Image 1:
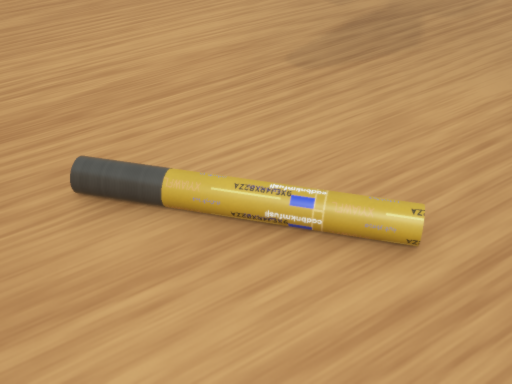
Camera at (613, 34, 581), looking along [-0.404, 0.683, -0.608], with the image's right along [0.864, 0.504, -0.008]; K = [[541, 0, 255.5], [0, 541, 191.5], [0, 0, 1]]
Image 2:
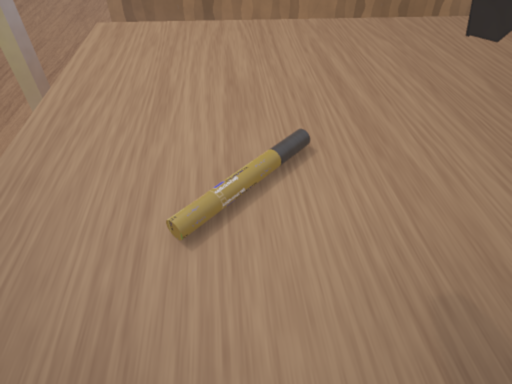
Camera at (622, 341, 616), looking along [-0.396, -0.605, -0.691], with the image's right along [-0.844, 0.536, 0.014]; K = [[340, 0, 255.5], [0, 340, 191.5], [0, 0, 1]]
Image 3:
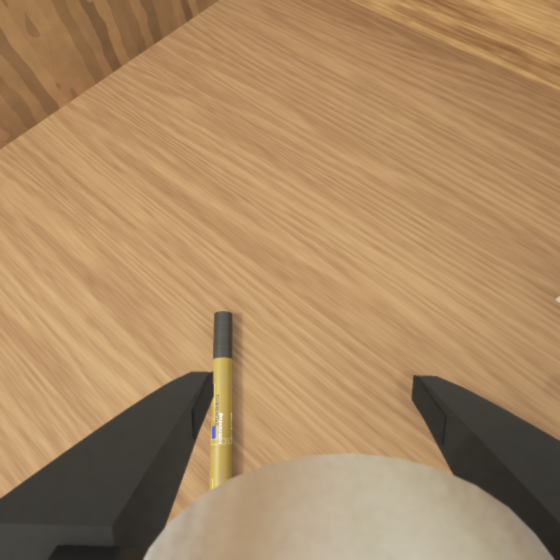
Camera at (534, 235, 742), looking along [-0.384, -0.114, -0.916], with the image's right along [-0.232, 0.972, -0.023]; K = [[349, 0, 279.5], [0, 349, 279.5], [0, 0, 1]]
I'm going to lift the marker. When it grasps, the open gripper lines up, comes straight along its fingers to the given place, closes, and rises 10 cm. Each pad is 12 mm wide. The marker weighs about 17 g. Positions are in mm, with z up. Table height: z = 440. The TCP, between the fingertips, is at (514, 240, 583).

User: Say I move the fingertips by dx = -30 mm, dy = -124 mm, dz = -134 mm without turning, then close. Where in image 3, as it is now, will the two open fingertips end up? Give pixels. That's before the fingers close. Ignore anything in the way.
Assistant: (119, 334) and (218, 336)

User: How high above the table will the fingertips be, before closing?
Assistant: 8 mm

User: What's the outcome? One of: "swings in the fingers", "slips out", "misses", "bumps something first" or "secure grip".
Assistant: bumps something first

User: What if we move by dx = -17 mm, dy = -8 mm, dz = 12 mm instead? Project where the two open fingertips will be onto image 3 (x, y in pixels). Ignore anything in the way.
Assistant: (203, 336) and (406, 339)

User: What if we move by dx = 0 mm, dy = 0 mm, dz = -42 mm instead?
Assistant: (229, 393) and (387, 396)

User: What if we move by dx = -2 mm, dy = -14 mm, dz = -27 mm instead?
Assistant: (198, 380) and (367, 383)

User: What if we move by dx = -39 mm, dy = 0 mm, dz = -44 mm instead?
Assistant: (247, 328) and (394, 330)

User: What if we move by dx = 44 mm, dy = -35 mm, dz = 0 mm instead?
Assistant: (99, 472) and (313, 477)

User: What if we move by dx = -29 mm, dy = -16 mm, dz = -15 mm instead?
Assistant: (207, 324) and (376, 326)
